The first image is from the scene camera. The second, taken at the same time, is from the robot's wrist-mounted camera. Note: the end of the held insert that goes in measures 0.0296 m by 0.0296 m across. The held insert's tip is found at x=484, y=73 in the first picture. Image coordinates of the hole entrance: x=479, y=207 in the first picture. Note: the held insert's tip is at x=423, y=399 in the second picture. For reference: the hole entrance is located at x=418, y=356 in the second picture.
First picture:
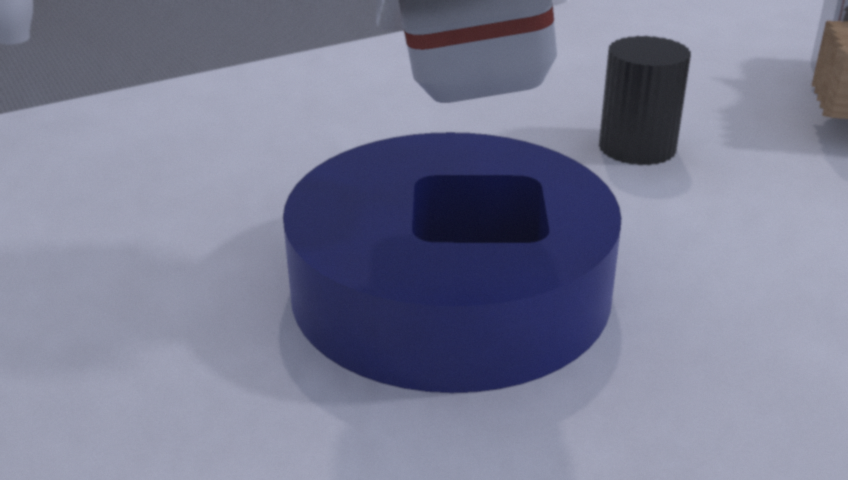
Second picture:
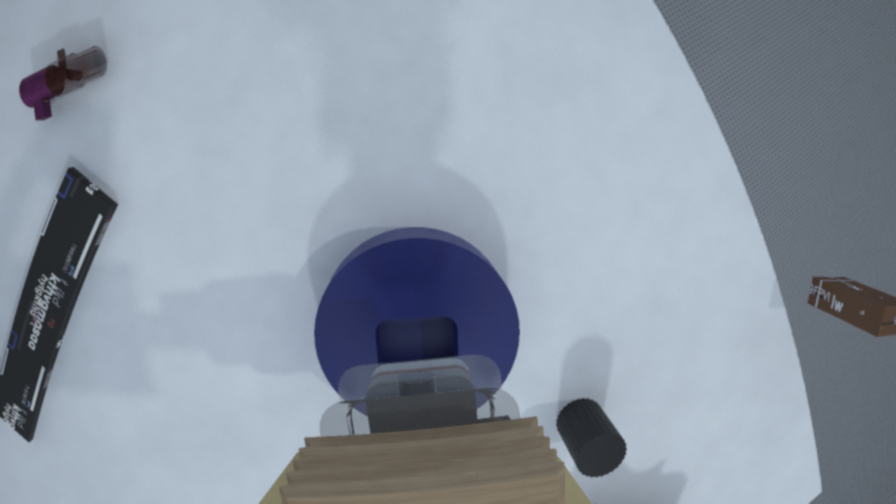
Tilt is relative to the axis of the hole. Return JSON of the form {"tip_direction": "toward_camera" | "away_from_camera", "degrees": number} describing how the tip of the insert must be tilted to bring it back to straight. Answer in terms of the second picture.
{"tip_direction": "toward_camera", "degrees": 9}
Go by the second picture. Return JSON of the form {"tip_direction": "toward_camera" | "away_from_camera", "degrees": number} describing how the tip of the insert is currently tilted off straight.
{"tip_direction": "away_from_camera", "degrees": 9}
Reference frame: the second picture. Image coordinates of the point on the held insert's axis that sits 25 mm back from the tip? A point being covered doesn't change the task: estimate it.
x=424, y=431
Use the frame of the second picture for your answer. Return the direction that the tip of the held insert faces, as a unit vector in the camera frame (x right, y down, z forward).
[-0.04, -0.07, 1.00]
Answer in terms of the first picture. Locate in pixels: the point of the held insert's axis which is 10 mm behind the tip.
x=478, y=29
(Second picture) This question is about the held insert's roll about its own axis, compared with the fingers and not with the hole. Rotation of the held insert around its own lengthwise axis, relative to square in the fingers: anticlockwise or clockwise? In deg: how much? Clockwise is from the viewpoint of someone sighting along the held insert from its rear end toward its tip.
Anticlockwise, 7°
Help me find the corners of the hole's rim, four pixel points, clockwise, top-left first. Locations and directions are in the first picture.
x=414, y=174, x=540, y=175, x=551, y=243, x=411, y=242
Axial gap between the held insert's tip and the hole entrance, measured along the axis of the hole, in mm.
33 mm
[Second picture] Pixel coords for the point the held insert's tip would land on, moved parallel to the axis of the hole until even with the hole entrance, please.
x=419, y=356
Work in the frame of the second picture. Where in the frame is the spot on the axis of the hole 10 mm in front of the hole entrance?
x=418, y=367
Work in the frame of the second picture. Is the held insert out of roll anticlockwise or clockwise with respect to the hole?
Anticlockwise
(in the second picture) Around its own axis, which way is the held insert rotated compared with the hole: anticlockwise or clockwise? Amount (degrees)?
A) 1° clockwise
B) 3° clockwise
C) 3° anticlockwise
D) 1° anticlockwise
C
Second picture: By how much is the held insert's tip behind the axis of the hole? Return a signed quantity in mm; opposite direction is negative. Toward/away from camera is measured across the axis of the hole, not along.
0
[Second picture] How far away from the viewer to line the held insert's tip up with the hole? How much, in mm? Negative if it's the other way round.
0
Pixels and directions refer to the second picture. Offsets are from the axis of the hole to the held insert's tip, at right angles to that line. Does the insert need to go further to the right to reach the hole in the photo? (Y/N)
N
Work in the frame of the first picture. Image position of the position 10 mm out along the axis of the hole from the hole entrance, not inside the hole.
x=480, y=169
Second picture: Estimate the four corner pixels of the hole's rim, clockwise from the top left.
x=374, y=320, x=457, y=315, x=459, y=388, x=380, y=393
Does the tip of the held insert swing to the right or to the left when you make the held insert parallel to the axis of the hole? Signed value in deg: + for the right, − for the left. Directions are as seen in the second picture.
-1
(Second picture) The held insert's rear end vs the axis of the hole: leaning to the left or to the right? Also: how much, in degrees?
Left, 1°
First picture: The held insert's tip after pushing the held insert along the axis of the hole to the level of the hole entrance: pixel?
x=480, y=205
